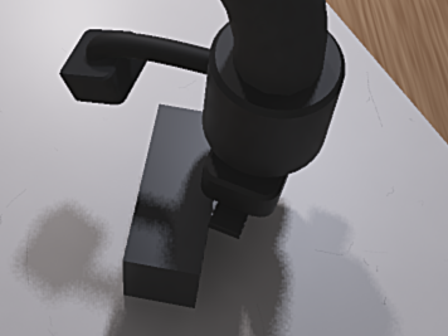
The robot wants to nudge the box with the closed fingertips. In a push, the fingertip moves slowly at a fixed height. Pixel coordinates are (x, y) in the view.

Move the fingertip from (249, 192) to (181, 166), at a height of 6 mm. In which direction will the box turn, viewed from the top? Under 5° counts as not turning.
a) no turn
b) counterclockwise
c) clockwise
b
